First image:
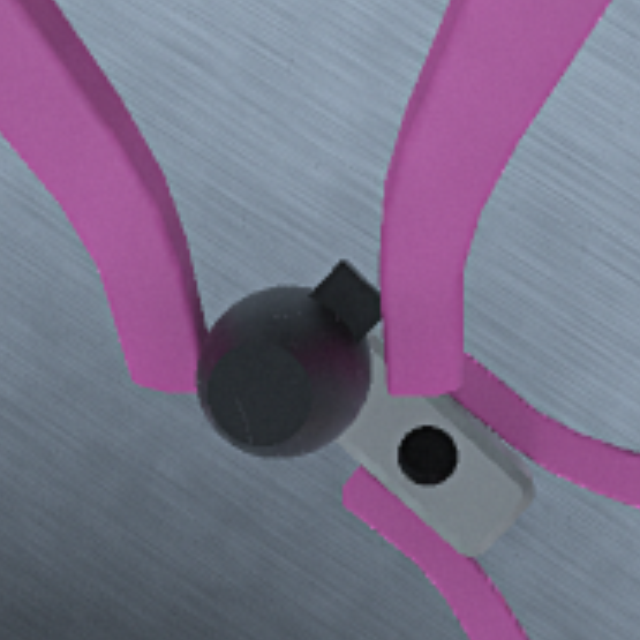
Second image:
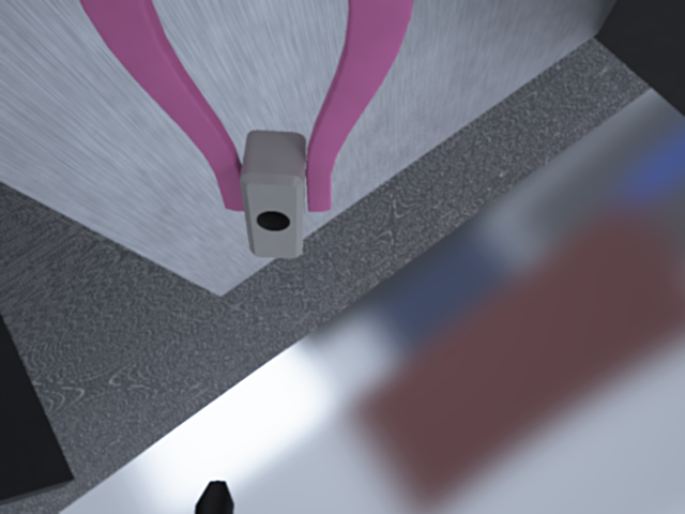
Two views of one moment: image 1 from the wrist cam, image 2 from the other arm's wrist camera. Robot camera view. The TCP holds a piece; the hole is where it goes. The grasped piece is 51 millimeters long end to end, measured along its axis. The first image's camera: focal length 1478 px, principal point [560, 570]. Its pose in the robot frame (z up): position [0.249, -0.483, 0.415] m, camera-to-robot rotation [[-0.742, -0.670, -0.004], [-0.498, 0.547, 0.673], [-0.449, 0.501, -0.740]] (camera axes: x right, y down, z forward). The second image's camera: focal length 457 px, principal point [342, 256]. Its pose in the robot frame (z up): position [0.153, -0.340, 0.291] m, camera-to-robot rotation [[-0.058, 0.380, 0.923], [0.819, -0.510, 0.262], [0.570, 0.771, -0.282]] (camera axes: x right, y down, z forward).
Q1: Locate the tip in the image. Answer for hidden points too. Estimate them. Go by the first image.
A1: [321, 340]
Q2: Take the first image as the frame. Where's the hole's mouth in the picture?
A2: [427, 456]
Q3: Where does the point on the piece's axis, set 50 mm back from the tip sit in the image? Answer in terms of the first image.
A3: [261, 393]
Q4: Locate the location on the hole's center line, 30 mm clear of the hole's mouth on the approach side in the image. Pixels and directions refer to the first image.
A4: [421, 484]
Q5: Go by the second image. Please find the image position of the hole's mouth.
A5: [273, 221]
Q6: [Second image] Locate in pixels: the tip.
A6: [217, 481]
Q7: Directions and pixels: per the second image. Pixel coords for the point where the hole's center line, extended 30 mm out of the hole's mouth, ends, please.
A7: [265, 310]
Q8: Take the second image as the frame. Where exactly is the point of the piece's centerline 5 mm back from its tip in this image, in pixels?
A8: [215, 502]
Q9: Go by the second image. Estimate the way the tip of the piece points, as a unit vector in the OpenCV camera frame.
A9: [-0.03, -0.83, 0.56]
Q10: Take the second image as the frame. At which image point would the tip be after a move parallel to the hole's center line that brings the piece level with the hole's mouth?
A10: [245, 261]
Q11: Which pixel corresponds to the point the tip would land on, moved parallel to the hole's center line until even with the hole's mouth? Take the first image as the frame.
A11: [365, 313]
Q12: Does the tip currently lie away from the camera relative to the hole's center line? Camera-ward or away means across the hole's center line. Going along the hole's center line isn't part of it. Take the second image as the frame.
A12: yes
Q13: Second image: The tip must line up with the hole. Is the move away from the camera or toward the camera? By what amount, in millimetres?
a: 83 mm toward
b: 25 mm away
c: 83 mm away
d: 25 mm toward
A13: d
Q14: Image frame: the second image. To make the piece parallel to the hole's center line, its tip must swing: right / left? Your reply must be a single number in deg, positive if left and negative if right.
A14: -1.1
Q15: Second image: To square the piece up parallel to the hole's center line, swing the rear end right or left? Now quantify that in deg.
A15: left, 1.1 degrees
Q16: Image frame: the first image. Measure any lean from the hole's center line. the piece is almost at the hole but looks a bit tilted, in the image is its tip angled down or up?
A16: its tip is angled up.
